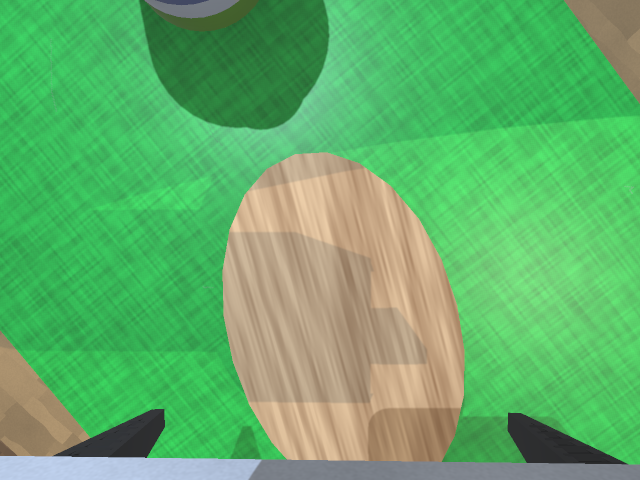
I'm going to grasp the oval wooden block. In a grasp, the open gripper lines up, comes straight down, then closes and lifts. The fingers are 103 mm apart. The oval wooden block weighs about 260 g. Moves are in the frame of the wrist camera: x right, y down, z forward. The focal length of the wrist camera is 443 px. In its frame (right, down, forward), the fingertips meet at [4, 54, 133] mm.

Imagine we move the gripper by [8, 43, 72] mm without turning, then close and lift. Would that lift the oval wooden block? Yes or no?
No

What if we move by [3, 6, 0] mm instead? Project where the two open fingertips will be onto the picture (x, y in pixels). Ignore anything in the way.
[175, 436] and [518, 440]

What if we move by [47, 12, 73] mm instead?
[319, 381] and [542, 382]

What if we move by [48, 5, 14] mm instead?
[323, 414] and [636, 417]

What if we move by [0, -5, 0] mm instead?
[164, 402] and [507, 405]

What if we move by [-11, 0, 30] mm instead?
[163, 385] and [442, 387]

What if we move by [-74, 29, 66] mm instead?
[52, 423] and [279, 425]

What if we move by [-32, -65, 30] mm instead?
[107, 211] and [385, 209]
